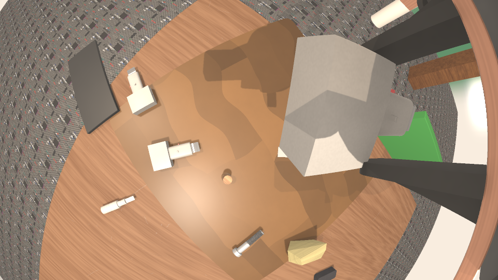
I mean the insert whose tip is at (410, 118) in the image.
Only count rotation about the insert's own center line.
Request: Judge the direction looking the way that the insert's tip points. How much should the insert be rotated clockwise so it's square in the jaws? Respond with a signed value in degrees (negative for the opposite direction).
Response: -26
